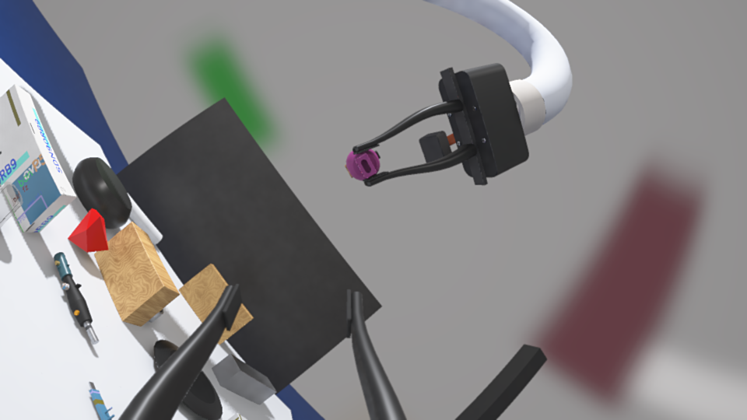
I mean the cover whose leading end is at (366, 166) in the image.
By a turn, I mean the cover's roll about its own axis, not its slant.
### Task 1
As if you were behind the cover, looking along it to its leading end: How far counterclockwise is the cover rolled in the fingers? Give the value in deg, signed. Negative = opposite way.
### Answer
-10

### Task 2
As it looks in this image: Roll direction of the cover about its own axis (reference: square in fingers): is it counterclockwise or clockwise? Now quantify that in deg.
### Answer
10 deg counterclockwise

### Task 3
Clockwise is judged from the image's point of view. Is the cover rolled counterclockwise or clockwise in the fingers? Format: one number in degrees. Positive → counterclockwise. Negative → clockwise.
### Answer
10
